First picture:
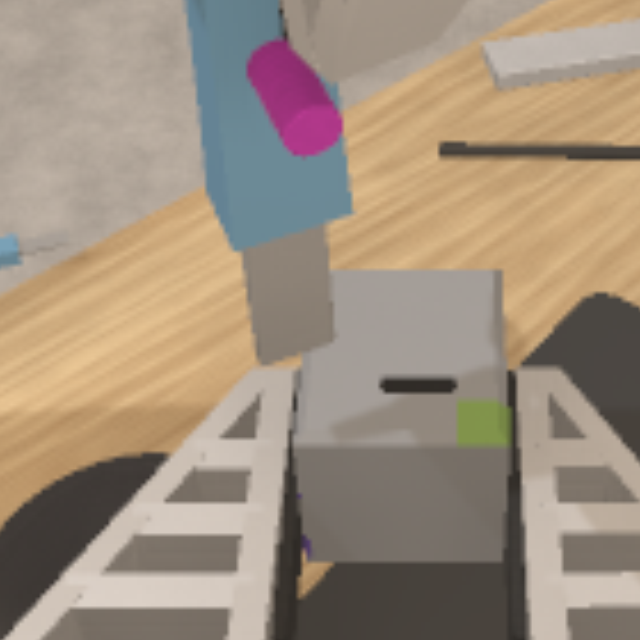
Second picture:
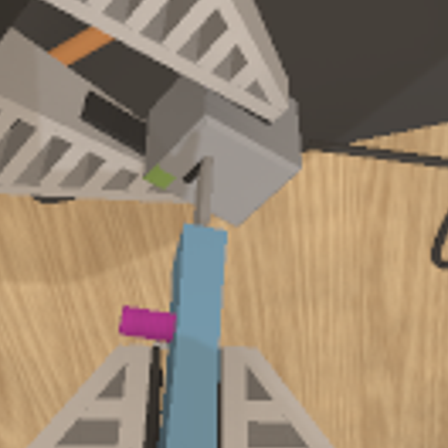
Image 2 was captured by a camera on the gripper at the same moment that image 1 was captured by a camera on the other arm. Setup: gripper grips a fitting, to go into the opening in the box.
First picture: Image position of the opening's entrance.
[418, 384]
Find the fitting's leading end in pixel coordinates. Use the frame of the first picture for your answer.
[295, 348]
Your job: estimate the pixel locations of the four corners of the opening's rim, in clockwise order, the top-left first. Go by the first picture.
[380, 376], [456, 376], [456, 392], [380, 392]
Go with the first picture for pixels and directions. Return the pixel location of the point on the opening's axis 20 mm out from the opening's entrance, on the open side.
[416, 207]
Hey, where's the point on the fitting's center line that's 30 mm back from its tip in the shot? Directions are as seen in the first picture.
[259, 25]
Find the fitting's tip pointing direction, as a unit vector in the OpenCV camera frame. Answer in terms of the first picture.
[-0.01, 0.73, 0.68]
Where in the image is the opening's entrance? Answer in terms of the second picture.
[196, 170]
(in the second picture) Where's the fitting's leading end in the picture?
[204, 169]
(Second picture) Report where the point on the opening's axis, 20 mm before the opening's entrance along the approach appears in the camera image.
[193, 267]
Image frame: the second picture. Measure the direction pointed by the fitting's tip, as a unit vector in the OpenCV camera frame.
[0.02, -0.66, 0.75]
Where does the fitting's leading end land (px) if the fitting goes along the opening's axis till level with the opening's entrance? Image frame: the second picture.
[205, 124]
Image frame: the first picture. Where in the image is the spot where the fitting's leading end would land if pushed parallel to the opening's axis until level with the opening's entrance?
[304, 431]
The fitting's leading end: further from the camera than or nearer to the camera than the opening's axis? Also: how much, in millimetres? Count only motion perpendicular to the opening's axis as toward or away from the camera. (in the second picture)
Nearer, 10 mm
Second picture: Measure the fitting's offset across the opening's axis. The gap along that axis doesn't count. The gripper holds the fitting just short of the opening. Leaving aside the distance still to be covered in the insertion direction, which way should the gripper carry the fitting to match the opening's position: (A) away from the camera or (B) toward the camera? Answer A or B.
A
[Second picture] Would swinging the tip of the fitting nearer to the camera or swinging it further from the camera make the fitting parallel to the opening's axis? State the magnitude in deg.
Nearer, 1°
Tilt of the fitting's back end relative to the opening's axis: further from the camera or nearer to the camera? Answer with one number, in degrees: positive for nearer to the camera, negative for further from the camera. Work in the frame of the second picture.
1
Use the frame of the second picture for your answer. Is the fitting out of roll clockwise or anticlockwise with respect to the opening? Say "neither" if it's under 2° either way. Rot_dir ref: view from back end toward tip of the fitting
Anticlockwise
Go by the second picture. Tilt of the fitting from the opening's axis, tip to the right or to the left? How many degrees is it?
Right, 2°
